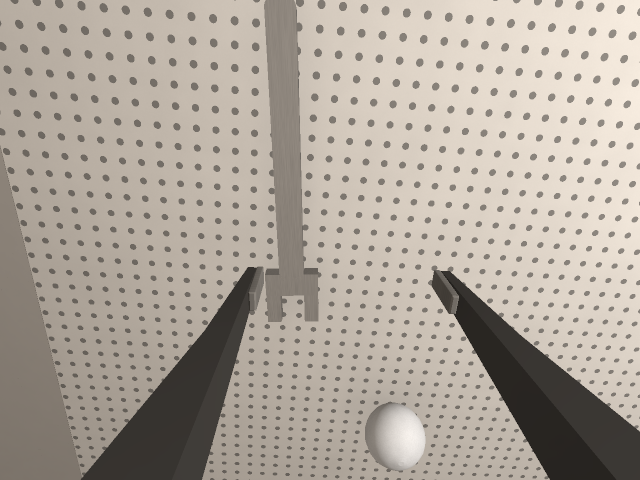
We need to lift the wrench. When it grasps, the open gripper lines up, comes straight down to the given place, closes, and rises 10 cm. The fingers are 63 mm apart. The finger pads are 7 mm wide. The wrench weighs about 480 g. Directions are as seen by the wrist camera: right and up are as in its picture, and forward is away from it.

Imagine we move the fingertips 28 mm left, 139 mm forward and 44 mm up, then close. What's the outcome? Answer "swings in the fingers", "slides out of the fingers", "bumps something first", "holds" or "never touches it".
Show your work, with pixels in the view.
Open fingertips: (256, 199) and (338, 201)
Their height above the table: 5 mm
Way in: clear.
The fingers overlap it by 7 mm from their tips.
Width at the pads: 19 mm
Once gripped, the pads press on it head-on.
Weight: about 480 g
Center of mass: (288, 199), 1 mm horizontally from the middle of where it's gripped
The pads can hold that.
Answer: holds

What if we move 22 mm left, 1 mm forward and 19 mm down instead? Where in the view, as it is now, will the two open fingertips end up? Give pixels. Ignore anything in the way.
(205, 325) and (372, 328)

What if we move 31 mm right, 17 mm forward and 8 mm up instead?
(345, 252) and (493, 255)
